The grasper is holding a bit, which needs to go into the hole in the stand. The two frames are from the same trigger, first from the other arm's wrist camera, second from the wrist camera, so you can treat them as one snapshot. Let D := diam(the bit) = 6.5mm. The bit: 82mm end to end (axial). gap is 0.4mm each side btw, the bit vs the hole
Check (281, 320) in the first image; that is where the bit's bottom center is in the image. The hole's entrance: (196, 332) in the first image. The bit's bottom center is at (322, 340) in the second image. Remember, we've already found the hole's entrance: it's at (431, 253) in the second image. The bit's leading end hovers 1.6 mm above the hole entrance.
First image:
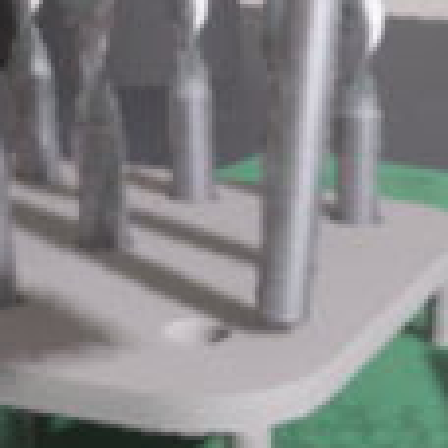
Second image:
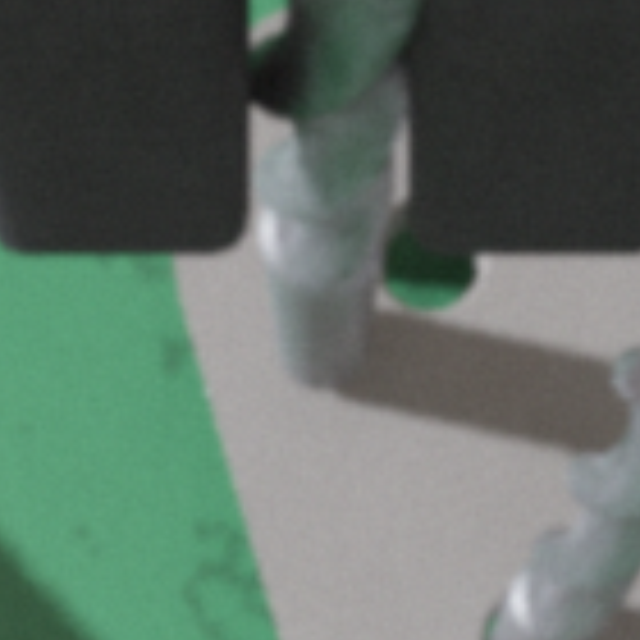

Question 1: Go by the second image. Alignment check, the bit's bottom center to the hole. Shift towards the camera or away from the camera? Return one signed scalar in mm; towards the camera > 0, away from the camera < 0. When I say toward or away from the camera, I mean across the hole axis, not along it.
-6.7
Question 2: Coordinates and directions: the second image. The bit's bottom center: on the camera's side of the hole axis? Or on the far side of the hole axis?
camera's side
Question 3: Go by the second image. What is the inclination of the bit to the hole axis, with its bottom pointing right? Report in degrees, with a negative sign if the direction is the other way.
-1
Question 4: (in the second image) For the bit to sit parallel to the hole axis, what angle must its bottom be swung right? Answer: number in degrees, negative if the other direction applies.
1
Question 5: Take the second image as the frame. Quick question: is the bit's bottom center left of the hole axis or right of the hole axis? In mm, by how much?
7.2 mm left
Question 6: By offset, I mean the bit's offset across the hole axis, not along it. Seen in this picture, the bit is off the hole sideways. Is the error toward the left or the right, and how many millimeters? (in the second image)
Toward the left, 7.2 mm
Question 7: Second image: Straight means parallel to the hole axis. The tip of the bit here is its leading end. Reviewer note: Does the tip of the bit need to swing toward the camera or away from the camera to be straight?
The tip needs to swing 9° toward the camera.
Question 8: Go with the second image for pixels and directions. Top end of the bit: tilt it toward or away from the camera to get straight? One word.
away
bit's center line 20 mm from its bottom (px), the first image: (298, 145)
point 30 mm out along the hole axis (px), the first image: (186, 64)
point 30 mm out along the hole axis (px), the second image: (460, 42)
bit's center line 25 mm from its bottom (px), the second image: (323, 271)
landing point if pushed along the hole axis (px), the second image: (322, 348)
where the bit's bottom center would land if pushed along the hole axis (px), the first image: (281, 333)
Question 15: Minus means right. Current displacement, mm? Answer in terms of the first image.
-9.9 mm
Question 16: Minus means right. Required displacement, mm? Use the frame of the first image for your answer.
9.9 mm
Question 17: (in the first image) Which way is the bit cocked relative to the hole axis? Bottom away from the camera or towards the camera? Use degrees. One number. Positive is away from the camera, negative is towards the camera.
-7
